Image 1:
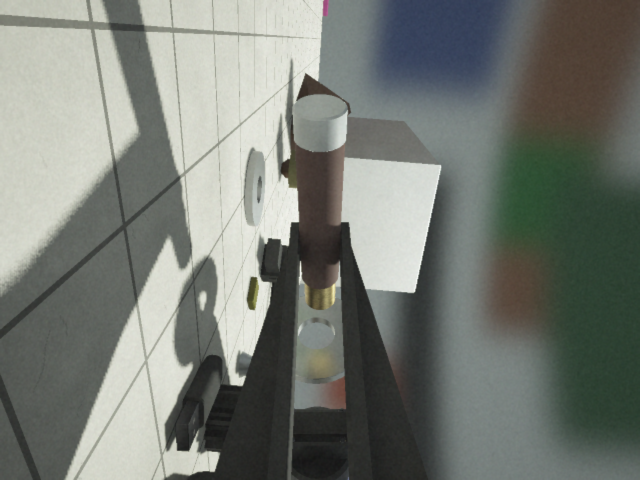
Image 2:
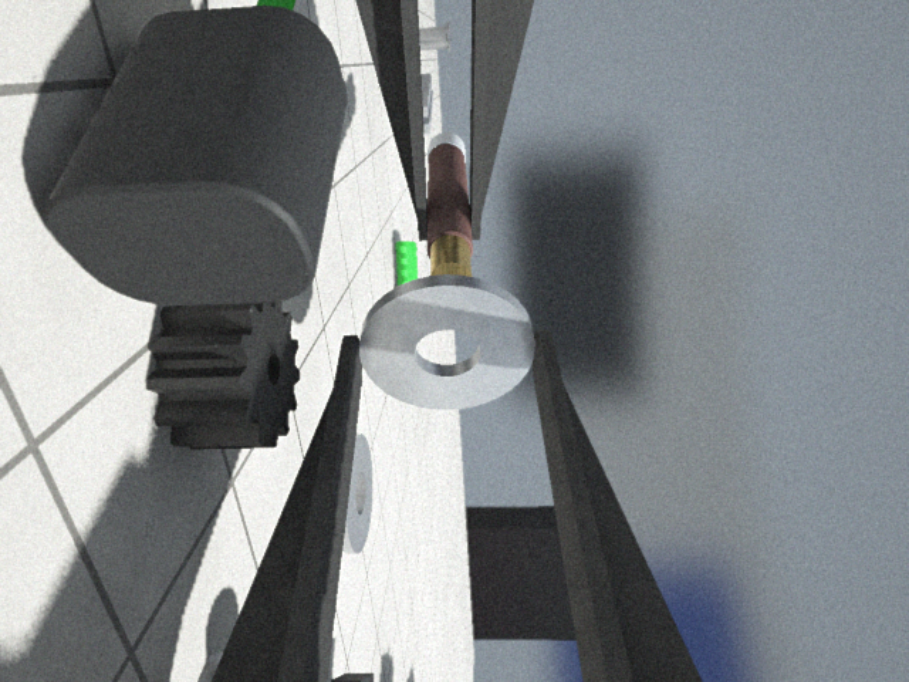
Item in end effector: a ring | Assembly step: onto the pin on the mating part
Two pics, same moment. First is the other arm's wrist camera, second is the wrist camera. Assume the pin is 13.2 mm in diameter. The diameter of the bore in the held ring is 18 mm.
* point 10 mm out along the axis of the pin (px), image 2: (451, 300)
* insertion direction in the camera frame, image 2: [-0.03, -0.70, 0.72]
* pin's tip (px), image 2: (451, 279)
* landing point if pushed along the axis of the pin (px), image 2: (445, 279)
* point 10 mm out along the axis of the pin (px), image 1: (319, 311)

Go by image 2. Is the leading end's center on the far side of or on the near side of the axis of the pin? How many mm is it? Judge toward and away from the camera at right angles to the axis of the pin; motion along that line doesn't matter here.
0.1 mm to the far side
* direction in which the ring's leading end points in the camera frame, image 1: [0.00, -0.71, -0.70]

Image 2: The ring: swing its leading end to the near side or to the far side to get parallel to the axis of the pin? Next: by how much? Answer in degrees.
0°
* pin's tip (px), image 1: (319, 297)
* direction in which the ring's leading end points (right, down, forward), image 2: [-0.03, -0.70, 0.72]
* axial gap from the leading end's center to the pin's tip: 27.9 mm

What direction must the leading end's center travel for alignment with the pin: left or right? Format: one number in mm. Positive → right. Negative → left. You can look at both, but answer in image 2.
+1.7

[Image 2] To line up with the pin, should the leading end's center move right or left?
right
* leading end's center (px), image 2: (447, 342)
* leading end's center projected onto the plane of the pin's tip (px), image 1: (316, 297)
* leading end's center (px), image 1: (316, 332)

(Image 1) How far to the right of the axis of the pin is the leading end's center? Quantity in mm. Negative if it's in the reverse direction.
-1.7

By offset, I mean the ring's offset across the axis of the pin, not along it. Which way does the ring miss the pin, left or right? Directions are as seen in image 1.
left
